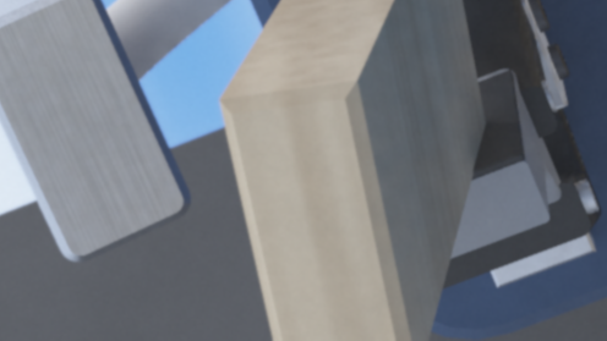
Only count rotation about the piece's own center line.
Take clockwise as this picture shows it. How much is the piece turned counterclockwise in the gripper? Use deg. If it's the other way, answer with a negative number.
-12
